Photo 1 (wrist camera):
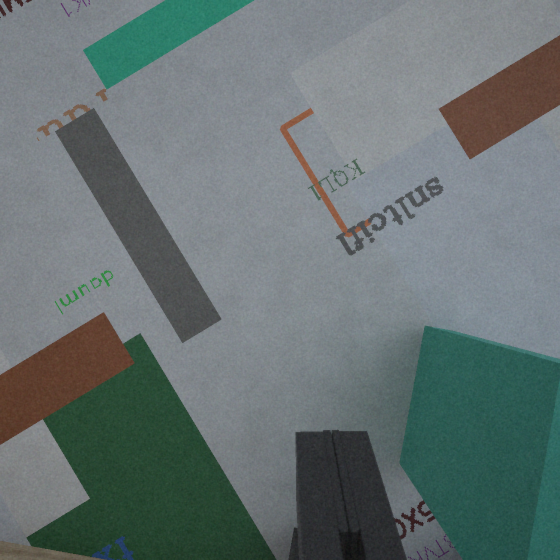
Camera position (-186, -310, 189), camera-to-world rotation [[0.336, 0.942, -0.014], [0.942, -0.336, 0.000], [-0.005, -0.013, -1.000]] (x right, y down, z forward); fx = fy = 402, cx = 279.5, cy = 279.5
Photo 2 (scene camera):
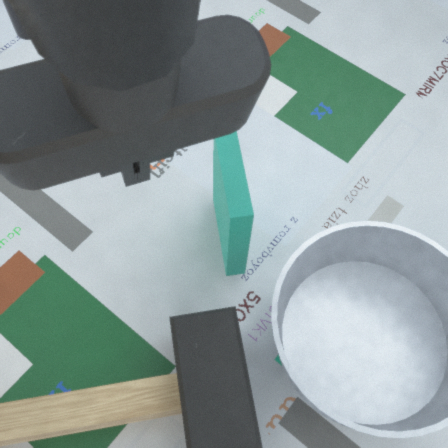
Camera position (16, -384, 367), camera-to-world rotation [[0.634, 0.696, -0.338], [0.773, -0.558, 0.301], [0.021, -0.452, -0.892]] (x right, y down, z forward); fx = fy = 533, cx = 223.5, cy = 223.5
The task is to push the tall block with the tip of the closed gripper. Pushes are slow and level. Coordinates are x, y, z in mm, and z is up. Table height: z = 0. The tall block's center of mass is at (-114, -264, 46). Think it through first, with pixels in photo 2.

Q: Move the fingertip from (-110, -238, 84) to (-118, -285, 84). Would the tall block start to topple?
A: Center of mass: (230, 205)
Path: (266, 158) to (202, 190)
The push is 84 mm up, and the edge of the base is 8 mm past the center of mass.
Tipping takes table friction over about 0.1, and most tables have more.
Answer: Yes
